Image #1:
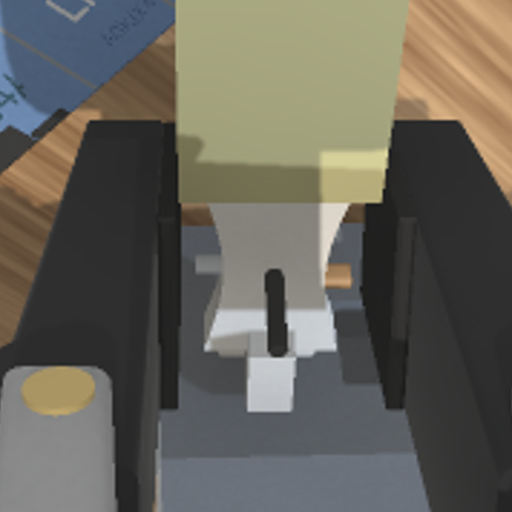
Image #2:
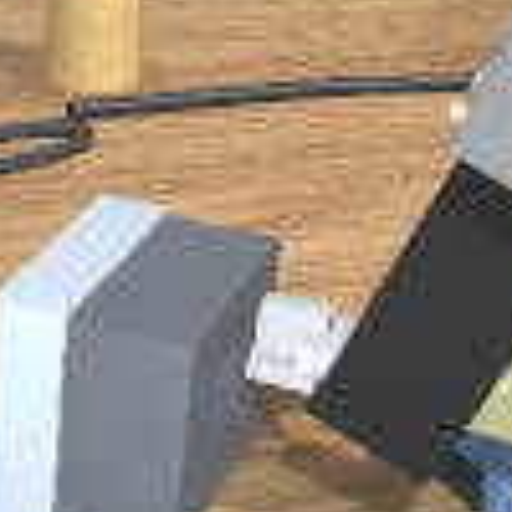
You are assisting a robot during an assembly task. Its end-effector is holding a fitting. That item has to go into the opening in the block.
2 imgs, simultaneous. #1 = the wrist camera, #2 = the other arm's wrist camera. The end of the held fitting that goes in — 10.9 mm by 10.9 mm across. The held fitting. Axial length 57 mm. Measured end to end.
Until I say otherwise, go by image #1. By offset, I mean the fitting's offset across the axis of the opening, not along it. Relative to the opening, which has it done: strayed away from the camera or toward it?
toward
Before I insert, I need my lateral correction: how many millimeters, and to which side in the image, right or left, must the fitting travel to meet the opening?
10.3 mm, right
